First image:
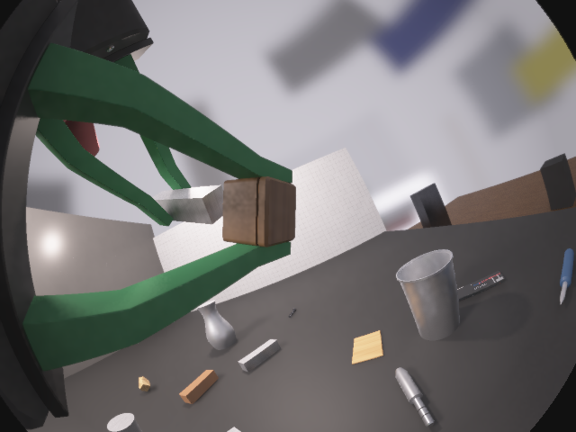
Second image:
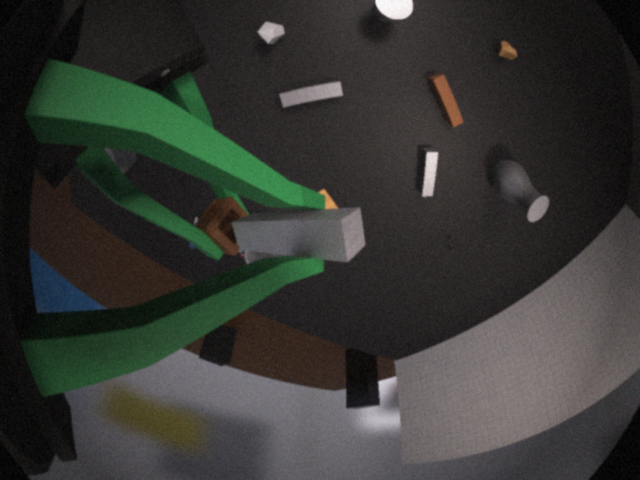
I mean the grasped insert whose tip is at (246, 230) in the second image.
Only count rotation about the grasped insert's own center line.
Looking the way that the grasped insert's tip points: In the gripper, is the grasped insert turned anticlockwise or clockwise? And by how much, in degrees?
anticlockwise, 21 degrees
